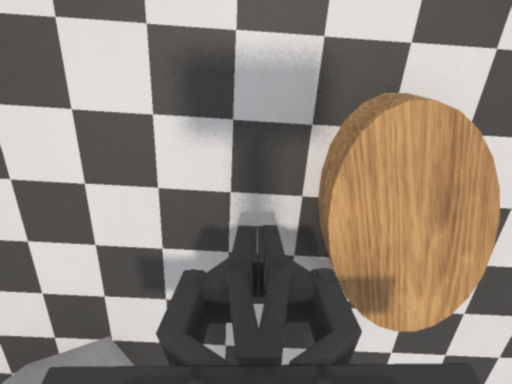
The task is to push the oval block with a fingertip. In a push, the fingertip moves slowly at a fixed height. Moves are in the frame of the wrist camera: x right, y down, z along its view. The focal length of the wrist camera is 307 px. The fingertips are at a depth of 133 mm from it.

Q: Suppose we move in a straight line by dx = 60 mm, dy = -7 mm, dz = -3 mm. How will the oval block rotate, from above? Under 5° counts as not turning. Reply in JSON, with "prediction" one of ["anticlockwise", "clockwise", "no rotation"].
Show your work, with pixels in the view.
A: The push goes from (257, 244) to (400, 228).
In the view, it goes mostly right.
The center of mass is at (401, 222). Projected to the push's height, it's at (406, 228).
The push's line passes through the center of mass.
Pushing right, through the center of mass, slides it with almost no turn.
Answer: {"prediction": "no rotation"}
